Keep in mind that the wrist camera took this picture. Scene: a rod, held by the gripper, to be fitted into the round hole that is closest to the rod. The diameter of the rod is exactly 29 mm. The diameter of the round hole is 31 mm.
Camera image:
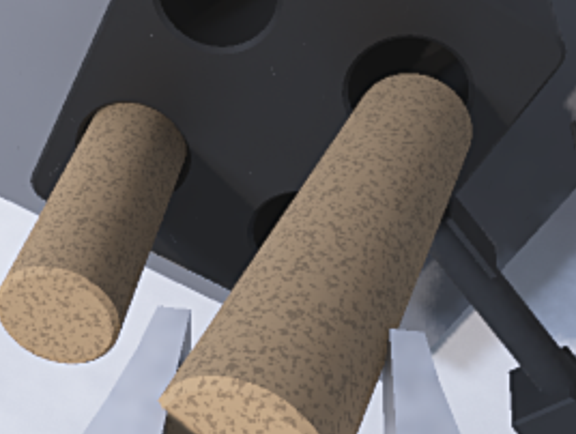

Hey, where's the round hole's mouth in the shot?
[407, 94]

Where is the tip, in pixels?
[413, 126]

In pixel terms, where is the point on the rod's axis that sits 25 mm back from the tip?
[390, 169]

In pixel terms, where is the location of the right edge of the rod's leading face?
[467, 130]

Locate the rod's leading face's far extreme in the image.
[412, 172]

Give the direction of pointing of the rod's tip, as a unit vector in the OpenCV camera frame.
[0.38, -0.43, 0.82]

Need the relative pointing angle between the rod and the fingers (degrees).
17

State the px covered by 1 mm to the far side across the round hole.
3.4

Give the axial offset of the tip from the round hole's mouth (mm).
11.6

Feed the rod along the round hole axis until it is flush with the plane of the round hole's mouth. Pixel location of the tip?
[413, 103]

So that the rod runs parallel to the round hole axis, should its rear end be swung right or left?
Right

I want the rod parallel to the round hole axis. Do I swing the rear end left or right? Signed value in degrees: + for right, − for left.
12

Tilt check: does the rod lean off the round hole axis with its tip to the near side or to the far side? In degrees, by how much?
6° to the far side

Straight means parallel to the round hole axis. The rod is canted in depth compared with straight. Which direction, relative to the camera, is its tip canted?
Away from the camera

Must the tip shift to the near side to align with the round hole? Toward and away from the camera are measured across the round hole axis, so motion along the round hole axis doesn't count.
Yes
